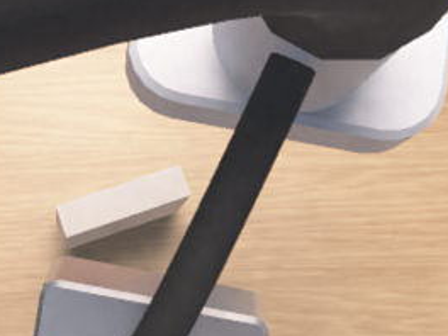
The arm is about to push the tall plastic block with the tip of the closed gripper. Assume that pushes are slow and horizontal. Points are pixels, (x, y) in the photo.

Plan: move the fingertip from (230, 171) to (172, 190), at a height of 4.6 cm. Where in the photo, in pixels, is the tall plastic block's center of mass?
(119, 209)

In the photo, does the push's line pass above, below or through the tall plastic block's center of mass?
Through it

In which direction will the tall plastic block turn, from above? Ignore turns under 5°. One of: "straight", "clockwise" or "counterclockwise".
straight
